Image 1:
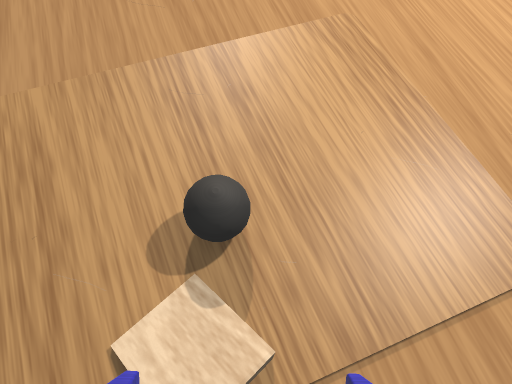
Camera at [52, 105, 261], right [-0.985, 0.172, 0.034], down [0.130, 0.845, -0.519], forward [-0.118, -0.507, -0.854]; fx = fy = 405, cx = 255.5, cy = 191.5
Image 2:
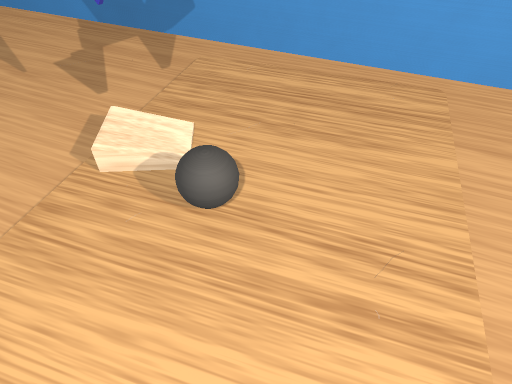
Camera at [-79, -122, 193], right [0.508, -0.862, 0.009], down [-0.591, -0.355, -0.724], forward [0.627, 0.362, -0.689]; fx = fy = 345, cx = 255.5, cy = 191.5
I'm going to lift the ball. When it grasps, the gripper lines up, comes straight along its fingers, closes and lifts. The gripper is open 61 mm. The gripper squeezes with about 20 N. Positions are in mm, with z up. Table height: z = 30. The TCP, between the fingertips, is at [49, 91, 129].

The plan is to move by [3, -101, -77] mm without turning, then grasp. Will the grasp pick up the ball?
Yes.
